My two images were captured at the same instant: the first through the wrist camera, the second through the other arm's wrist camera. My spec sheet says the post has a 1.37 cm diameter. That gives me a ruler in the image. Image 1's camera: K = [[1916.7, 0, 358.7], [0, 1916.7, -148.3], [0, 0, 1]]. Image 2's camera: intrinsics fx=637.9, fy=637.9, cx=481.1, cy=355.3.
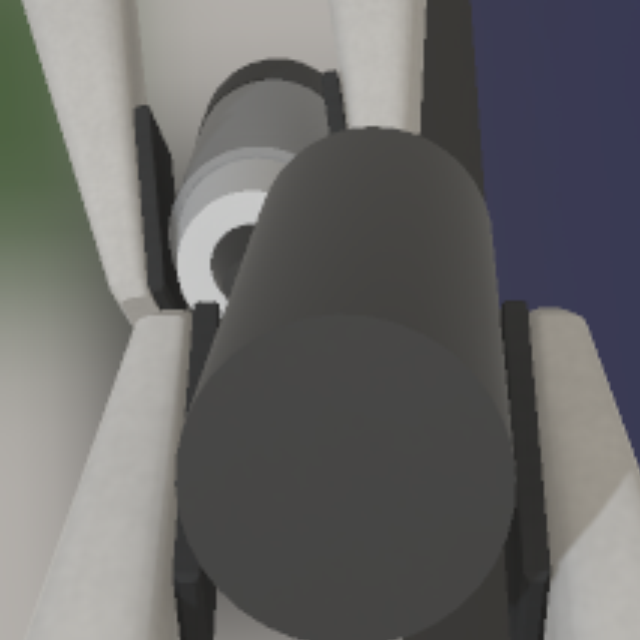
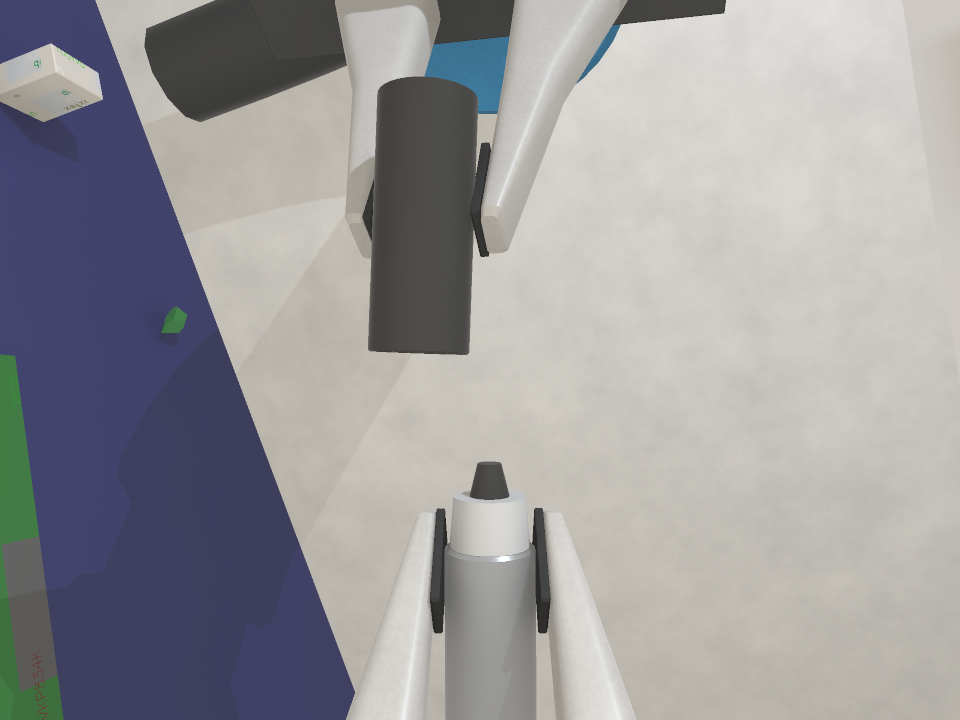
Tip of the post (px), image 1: [248, 285]
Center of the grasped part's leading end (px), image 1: [374, 241]
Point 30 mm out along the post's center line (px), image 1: [221, 429]
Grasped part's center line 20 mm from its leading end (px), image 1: [362, 337]
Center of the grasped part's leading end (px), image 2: [418, 353]
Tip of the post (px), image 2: [489, 463]
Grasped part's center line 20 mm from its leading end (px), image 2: [423, 228]
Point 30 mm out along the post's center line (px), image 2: [488, 287]
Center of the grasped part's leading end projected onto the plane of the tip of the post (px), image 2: [419, 469]
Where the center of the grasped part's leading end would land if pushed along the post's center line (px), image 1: [372, 174]
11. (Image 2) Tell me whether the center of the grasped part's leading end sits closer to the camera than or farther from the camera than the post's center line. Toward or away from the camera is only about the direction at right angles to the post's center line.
Closer
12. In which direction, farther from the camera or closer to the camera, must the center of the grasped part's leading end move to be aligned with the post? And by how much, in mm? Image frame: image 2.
6.3 mm farther
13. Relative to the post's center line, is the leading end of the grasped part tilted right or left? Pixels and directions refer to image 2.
Left
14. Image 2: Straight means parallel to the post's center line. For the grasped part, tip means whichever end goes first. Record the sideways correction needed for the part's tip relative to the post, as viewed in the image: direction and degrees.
Right, 2°
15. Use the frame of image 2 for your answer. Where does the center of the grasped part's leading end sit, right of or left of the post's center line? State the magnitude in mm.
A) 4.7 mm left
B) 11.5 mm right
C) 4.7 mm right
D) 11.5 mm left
D
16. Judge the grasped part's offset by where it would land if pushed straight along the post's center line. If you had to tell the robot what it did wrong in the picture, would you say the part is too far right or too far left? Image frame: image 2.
I'd say it's too far left.
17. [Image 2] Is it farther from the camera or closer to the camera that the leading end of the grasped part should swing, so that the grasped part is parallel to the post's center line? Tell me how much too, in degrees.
1 degree closer
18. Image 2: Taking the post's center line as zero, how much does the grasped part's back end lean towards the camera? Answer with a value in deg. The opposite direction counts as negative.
1
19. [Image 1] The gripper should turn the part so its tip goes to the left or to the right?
So the tip goes to the left.
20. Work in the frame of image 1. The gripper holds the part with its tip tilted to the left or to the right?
The tip is tilted to the right.
